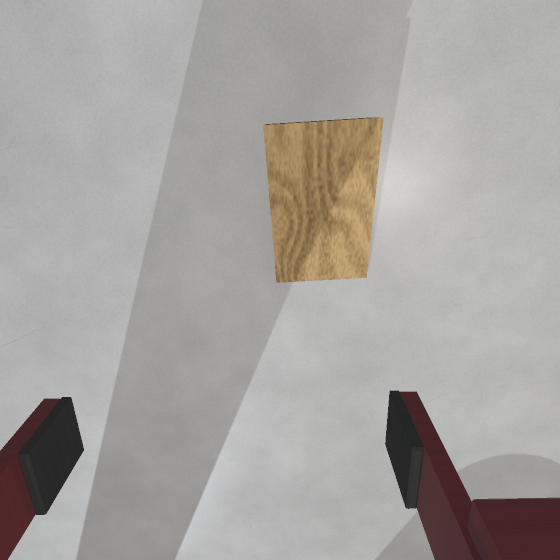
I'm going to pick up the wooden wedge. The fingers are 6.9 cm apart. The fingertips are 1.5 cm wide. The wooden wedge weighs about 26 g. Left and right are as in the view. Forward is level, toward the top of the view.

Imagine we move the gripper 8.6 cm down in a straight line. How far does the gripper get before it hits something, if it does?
All the way
